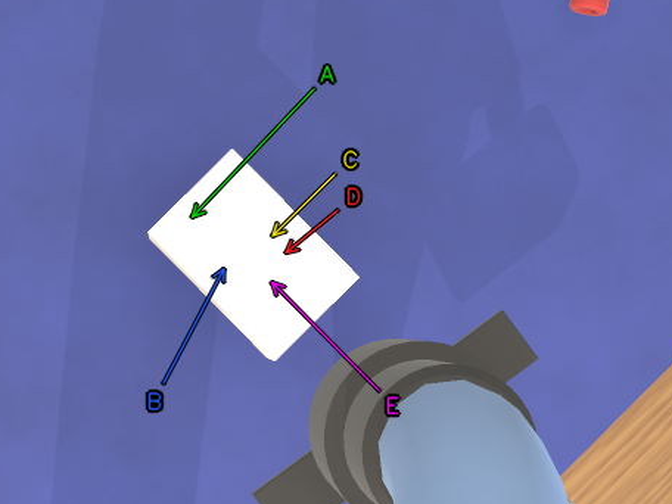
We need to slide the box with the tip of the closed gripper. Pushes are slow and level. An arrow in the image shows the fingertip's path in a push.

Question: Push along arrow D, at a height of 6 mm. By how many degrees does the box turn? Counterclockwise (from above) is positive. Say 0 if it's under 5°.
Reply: -14

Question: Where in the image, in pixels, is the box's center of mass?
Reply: (250, 257)

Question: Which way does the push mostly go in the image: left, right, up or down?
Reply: left

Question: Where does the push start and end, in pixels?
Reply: From (337, 210) to (286, 252)
